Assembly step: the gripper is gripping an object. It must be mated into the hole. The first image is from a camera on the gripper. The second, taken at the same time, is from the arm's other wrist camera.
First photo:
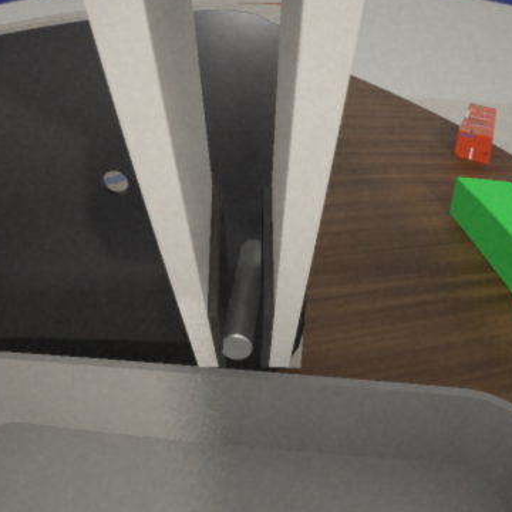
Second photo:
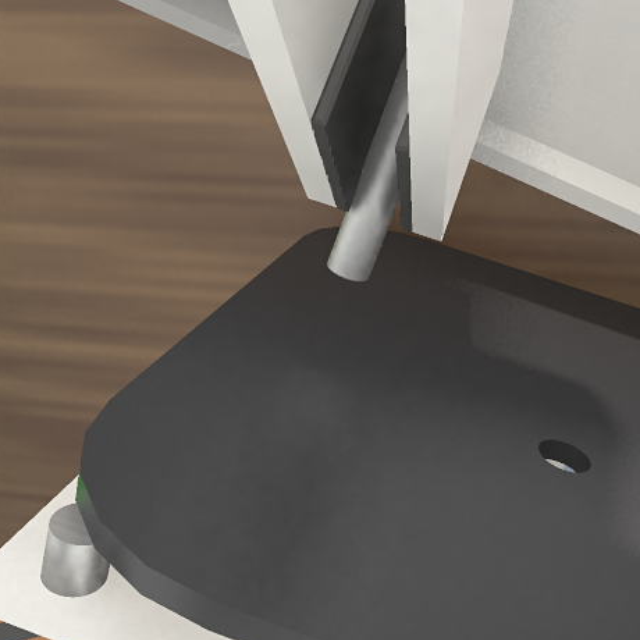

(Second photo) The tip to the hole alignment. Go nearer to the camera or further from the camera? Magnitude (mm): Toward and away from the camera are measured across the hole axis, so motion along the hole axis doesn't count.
14.1 mm nearer
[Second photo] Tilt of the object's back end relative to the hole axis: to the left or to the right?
Right
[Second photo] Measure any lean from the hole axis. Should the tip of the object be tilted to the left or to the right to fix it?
The tip should be tilted to the right.
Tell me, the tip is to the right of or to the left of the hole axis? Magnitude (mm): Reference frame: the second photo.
30.0 mm left
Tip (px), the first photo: (254, 249)
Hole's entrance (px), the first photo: (114, 183)
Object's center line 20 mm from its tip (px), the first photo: (244, 303)
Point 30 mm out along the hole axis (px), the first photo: (76, 248)
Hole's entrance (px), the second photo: (564, 455)
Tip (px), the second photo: (347, 272)
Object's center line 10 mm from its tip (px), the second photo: (375, 198)
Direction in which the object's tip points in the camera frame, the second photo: [-0.36, 0.88, 0.30]
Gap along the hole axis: 6.9 mm
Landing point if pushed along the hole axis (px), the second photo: (334, 321)
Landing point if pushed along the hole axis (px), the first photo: (253, 235)
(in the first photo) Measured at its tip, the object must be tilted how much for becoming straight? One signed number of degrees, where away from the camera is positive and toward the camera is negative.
+3°
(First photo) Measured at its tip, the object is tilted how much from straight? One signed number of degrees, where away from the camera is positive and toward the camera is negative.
-3°
